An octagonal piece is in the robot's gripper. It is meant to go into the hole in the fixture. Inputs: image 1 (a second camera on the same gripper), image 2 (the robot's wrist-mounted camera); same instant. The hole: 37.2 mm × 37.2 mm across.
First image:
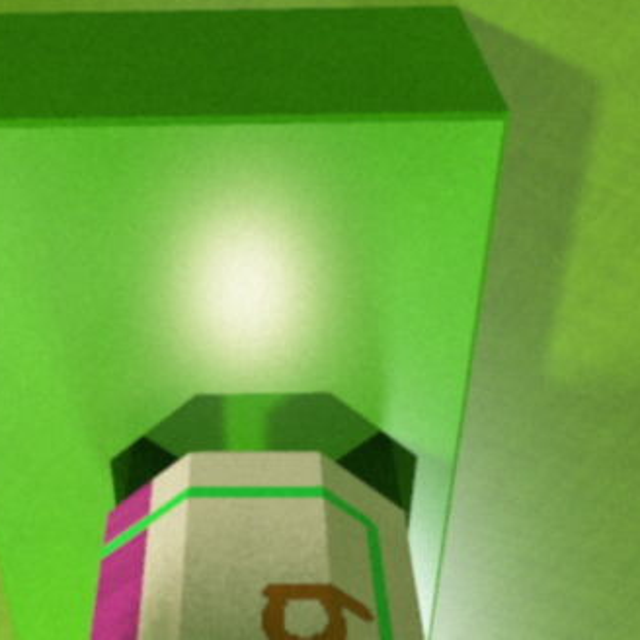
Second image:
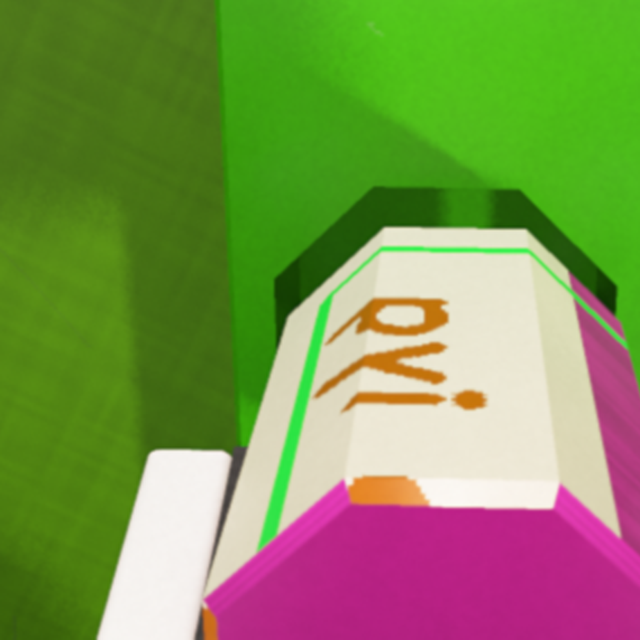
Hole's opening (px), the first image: [263, 500]
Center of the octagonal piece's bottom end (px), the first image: [255, 542]
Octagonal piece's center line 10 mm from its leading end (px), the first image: [256, 619]
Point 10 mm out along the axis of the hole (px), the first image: [265, 571]
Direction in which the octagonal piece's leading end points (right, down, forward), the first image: [0.01, -0.53, 0.85]
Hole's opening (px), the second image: [444, 346]
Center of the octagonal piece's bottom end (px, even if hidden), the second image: [453, 374]
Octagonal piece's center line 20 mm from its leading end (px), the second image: [451, 484]
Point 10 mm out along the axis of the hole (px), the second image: [442, 392]
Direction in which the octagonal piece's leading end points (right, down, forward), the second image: [0.03, -0.32, 0.95]
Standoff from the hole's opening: 6.2 mm
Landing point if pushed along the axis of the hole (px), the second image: [454, 347]
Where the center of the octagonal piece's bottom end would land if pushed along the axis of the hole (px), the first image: [254, 500]

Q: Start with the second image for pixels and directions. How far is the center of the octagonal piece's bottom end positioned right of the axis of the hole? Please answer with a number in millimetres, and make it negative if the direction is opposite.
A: 1.1

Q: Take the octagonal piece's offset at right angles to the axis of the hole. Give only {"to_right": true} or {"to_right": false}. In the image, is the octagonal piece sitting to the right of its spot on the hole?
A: {"to_right": true}

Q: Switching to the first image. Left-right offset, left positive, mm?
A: 1.1 mm

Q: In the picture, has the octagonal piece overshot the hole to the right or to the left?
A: It has overshot to the left.
